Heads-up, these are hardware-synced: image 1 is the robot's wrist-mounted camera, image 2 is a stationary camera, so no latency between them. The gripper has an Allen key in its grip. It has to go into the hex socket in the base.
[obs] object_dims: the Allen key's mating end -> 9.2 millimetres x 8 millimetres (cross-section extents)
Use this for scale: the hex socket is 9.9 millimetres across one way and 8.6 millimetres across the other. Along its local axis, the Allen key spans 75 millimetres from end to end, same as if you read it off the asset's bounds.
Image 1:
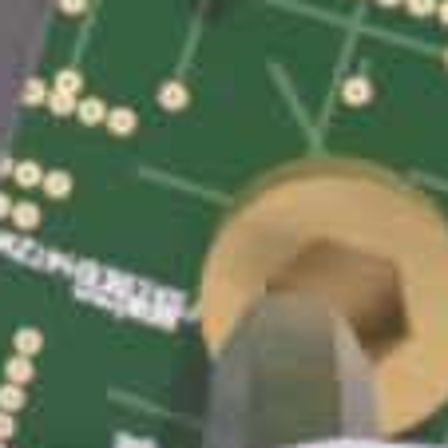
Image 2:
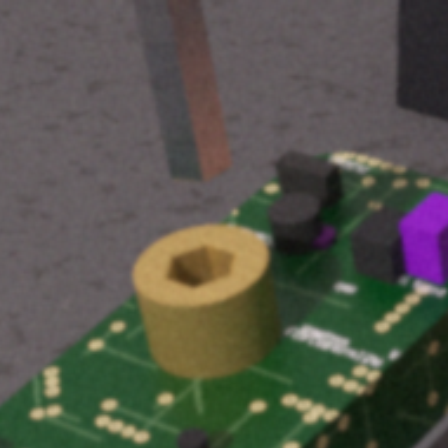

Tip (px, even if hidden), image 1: [292, 356]
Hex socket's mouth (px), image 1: [336, 309]
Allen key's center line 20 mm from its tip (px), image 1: [292, 431]
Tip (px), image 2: [200, 166]
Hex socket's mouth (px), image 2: [200, 264]
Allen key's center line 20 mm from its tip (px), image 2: [172, 26]
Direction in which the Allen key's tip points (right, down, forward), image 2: [0.17, 0.72, 0.67]
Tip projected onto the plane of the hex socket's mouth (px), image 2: [220, 265]
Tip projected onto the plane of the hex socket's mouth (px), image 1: [292, 310]

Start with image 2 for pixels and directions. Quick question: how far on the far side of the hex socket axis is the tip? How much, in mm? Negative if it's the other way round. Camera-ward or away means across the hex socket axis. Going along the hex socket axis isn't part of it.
-1.3

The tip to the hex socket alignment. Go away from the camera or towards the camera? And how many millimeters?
Away, 1.3 mm

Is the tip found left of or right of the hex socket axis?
Right

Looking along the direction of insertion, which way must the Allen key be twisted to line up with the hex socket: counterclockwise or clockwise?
clockwise
